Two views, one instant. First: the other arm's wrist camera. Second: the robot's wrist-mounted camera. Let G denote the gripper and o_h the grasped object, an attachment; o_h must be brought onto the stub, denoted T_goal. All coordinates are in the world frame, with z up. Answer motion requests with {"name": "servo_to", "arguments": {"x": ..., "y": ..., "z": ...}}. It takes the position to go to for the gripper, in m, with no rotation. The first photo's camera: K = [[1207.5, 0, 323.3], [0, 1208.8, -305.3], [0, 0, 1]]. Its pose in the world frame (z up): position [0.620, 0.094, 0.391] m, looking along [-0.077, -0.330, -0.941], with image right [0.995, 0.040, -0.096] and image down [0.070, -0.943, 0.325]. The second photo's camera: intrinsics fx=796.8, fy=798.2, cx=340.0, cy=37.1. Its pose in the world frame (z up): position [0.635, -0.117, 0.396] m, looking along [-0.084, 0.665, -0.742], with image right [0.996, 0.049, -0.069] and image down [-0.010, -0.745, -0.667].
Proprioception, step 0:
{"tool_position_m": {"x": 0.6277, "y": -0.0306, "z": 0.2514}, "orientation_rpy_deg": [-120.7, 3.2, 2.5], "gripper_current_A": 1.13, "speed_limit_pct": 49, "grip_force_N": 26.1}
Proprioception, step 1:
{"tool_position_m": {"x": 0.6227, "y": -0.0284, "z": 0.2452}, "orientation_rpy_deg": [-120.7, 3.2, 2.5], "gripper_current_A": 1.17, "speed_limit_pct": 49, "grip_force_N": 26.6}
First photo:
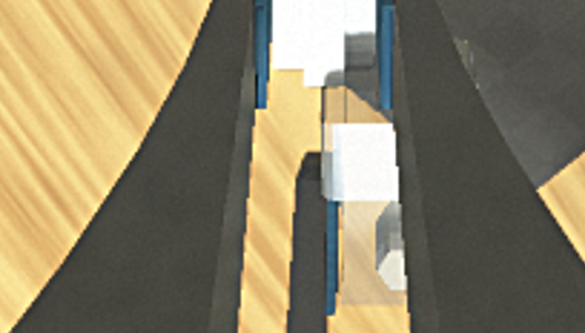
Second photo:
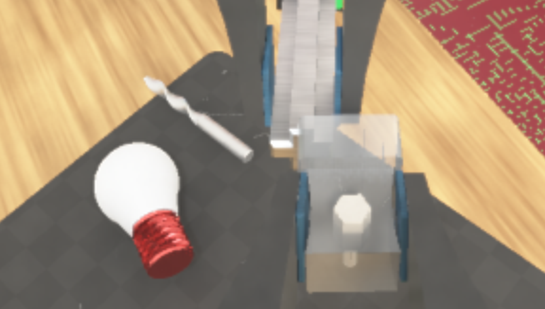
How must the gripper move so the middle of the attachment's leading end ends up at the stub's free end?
{"name": "servo_to", "arguments": {"x": 0.6117, "y": -0.0287, "z": 0.2431}}
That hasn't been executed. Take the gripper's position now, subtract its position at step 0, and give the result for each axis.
{"x": -0.0050, "y": 0.0022, "z": -0.0062}
